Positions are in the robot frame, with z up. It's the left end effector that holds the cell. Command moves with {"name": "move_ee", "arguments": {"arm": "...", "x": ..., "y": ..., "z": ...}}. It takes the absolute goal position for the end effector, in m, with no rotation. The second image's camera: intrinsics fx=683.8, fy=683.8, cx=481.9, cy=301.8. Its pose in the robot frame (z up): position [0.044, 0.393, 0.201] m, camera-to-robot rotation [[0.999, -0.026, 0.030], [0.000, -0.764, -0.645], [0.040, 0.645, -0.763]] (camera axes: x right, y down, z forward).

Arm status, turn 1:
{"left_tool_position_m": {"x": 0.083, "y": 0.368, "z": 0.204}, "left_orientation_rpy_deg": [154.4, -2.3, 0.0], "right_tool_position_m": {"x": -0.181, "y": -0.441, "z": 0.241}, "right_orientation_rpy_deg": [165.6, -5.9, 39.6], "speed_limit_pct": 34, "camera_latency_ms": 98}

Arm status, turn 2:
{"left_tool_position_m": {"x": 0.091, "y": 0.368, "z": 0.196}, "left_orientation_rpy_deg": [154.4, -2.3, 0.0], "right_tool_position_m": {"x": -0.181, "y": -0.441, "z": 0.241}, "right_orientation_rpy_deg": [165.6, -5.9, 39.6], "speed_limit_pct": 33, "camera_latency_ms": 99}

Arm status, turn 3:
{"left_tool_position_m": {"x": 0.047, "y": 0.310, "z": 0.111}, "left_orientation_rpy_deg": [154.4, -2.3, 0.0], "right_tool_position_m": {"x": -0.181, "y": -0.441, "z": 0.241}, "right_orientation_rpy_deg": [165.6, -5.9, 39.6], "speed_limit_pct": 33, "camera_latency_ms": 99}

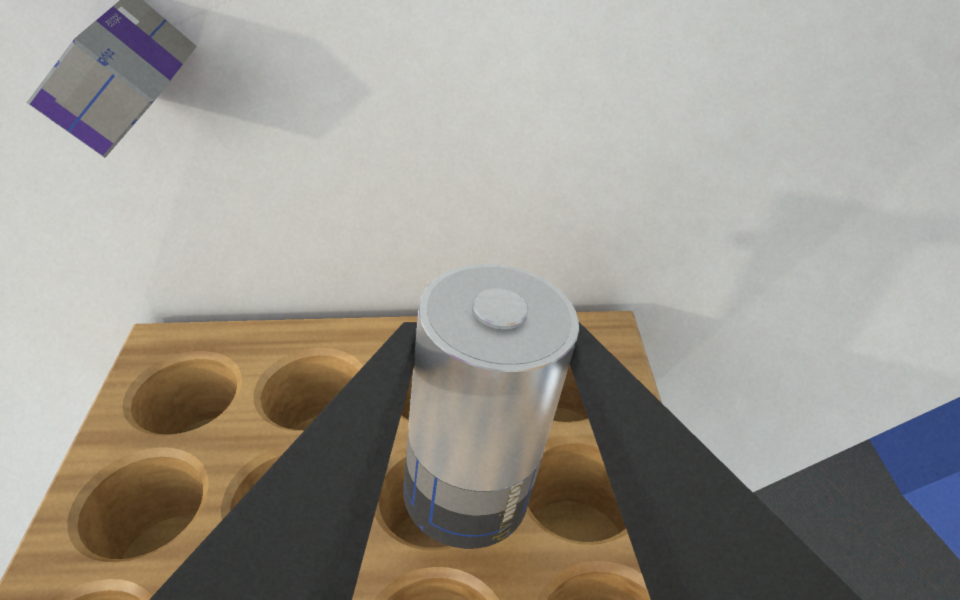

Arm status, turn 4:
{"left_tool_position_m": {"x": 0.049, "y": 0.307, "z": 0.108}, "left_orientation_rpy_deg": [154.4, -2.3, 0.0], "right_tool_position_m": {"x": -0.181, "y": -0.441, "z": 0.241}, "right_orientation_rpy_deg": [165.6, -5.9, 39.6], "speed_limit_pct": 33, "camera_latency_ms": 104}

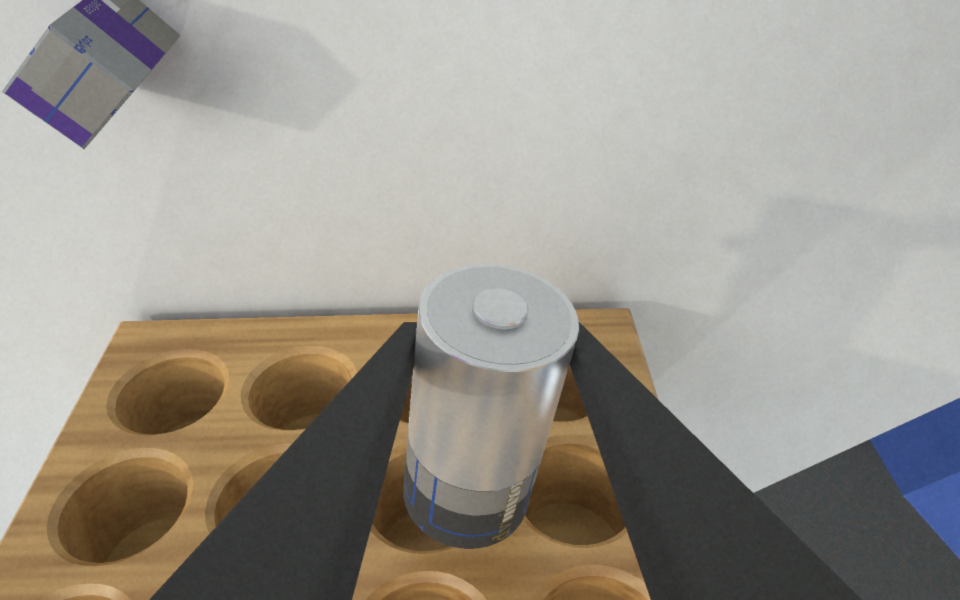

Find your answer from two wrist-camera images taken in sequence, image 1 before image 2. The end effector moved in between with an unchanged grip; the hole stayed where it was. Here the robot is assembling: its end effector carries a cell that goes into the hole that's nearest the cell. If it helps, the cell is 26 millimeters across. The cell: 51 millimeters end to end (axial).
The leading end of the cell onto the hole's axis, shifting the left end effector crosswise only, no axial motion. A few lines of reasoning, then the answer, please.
Now at {"x": 0.049, "y": 0.307, "z": 0.108}
Move by {"x": -0.009, "y": 0.000, "z": -0.006}
x: 0.049 - 0.009 = 0.040
y: 0.307 + 0.000 = 0.307
z: 0.108 - 0.006 = 0.102
Answer: {"name": "move_ee", "arguments": {"arm": "left", "x": 0.040, "y": 0.307, "z": 0.102}}
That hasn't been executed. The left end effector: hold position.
{"name": "move_ee", "arguments": {"arm": "left", "x": 0.049, "y": 0.307, "z": 0.108}}
